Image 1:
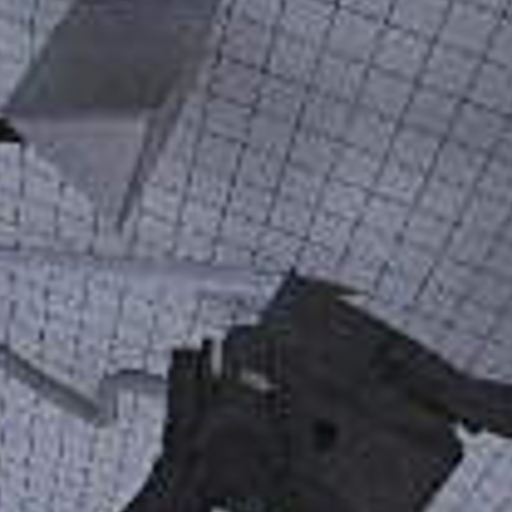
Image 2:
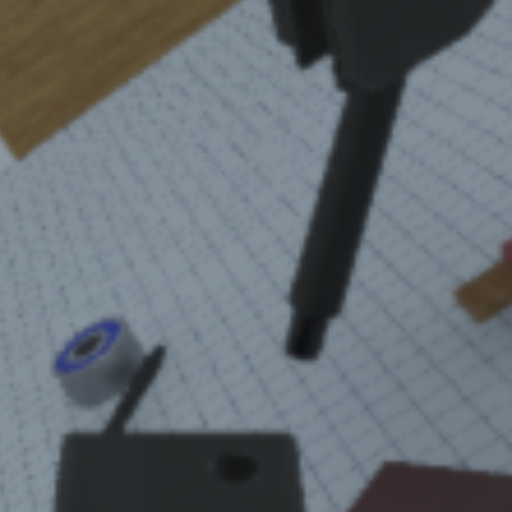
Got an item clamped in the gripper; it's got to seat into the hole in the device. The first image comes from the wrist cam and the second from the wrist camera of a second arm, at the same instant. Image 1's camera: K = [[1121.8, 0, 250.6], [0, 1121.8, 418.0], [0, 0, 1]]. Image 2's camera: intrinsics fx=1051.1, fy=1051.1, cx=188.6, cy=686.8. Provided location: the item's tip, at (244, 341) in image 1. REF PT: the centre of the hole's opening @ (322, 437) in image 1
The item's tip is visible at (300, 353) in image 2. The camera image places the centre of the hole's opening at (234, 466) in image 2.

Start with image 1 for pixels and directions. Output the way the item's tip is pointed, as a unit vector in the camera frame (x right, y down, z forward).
[0.00, -0.21, 0.98]

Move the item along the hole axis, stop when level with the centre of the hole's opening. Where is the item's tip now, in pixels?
(244, 334)

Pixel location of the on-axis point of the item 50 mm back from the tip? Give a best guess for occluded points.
(238, 412)

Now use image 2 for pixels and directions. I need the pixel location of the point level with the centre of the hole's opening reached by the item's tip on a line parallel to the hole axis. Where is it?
(298, 376)

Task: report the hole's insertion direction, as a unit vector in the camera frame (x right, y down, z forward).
[-0.01, 0.67, 0.74]

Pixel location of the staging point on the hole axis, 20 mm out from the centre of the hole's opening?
(243, 301)

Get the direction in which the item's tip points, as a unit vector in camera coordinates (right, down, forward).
[-0.20, 0.74, 0.65]

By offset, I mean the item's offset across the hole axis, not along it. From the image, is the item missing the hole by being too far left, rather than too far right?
No

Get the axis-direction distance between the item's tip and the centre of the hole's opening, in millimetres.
3.1 mm

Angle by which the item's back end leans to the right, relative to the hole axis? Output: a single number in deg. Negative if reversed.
10

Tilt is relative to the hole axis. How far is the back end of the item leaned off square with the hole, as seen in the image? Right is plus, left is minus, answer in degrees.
10°

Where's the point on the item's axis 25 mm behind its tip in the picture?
(362, 137)

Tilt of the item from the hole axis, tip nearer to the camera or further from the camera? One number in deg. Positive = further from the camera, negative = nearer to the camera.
-8

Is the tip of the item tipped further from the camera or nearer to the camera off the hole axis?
nearer

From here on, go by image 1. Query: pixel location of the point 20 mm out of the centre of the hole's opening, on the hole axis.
(330, 499)

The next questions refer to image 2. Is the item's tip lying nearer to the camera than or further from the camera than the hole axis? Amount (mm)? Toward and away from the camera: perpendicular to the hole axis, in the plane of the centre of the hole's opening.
further, 19.8 mm

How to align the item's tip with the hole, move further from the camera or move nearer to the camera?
nearer

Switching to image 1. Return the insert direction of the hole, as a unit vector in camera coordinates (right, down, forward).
[0.00, -0.42, 0.91]
